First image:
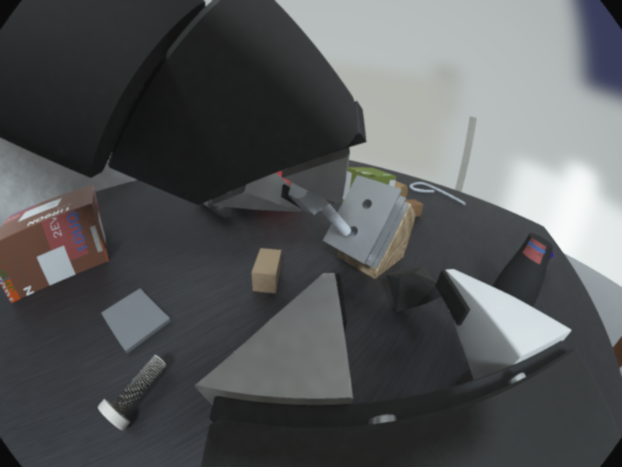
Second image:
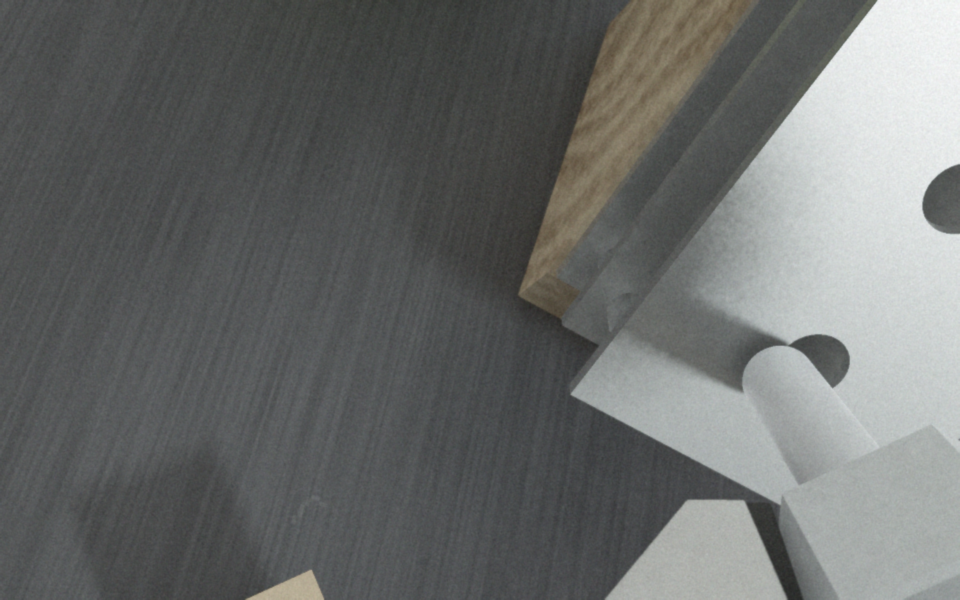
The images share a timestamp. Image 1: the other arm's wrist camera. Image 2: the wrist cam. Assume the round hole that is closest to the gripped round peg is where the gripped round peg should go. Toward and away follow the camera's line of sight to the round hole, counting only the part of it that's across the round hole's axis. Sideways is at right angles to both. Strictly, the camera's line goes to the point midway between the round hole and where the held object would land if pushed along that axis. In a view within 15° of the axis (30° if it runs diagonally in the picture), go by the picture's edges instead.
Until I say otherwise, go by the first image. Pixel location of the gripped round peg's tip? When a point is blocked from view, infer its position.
(346, 231)
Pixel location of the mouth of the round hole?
(352, 231)
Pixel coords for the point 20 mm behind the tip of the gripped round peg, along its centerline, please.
(333, 216)
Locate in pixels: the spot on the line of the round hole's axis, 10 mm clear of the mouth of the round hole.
(346, 227)
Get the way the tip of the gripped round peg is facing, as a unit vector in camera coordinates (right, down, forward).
[0.55, 0.48, 0.69]
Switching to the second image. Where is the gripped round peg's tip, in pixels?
(777, 378)
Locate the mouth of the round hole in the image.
(813, 365)
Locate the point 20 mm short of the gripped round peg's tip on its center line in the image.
(831, 457)
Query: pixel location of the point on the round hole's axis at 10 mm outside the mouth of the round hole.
(839, 420)
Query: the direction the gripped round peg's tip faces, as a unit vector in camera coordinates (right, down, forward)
[0.02, -0.27, 0.96]
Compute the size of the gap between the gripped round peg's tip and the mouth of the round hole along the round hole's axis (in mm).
2.0
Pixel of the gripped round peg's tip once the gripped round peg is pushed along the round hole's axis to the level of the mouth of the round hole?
(772, 367)
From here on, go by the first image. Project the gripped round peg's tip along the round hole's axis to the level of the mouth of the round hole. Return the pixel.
(347, 232)
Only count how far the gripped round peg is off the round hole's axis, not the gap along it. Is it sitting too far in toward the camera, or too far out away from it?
Too far out away from it
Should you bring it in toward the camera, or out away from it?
In toward the camera
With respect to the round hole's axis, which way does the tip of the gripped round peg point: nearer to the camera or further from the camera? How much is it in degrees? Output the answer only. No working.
8.8 degrees nearer
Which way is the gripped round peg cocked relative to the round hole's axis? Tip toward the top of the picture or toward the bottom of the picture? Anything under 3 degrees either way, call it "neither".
down
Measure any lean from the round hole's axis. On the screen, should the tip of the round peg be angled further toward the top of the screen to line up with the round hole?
Yes
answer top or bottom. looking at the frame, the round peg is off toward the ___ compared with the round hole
bottom
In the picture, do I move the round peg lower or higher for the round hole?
Move it higher in the picture.
